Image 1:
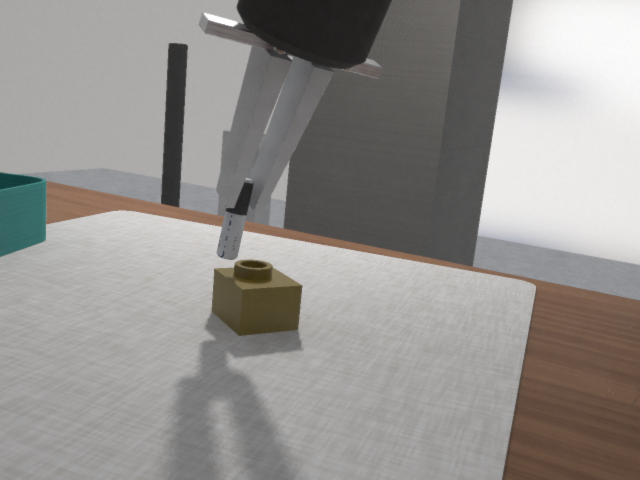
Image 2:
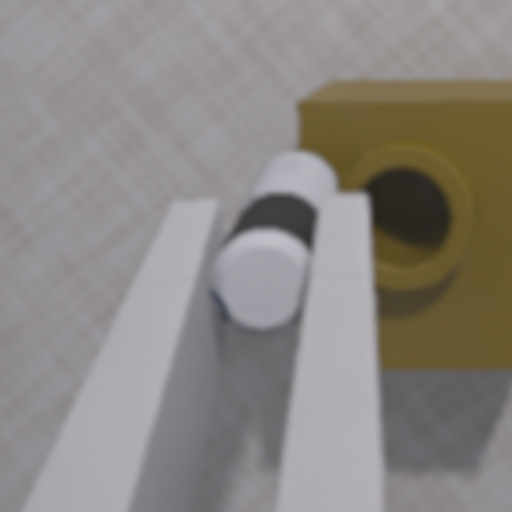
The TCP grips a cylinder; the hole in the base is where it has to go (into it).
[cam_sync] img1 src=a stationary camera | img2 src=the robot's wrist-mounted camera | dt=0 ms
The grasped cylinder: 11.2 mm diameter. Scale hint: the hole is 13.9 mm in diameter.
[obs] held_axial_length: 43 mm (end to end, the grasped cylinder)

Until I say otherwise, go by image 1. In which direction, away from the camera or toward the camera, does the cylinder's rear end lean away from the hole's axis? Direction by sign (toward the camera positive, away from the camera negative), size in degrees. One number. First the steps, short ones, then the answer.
If it were straight, the cylinder would be seen about 76° from end-on
It's seen about 78° from end-on
Its rear end leans 78 - 76 = 2° away from the camera, so its tip points toward the camera
Final answer: -2
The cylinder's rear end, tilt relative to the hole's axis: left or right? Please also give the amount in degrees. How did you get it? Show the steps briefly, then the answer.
Tip at (226, 257)
30 mm back along its center line: (238, 202)
If it were straight, that would be at (230, 201)
The difference has a component of 8.2 px right
At about 1.95 px/mm, that's 8.2 / 1.95 = 4.2 mm
Its rear end leans asin(4.2 / 30) = 8° that way, so its tip points left
Final answer: right, 8 degrees
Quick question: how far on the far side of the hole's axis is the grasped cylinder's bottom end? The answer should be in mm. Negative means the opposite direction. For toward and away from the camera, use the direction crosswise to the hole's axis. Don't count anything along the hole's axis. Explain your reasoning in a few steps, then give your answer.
Image 1: tip at (226, 257), hole at (253, 264)
Image 2: tip at (297, 190), hole at (401, 219)
Let g be the gap along the axis, d the offset away from image 1's camera, and s the offset to the right in image 1
s ≈ -14.6 mm
In image 1 it looks 2.5 mm out along the axis: 0.97 g + 0.26 d + 0.01 s = 2.5
In image 2 it looks 4.3 mm out along the axis: 0.27 g - 0.95 d - 0.15 s = 4.3
Solving: g = 3.1 mm, d = -1.3 mm
Final answer: -1.3
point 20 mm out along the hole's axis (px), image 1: (256, 227)
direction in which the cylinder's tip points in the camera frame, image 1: [-0.23, 0.96, 0.16]
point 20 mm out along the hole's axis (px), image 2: (377, 257)
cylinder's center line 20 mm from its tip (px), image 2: (283, 229)
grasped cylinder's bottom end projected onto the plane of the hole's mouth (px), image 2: (302, 185)
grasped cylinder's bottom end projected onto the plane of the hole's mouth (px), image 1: (225, 263)
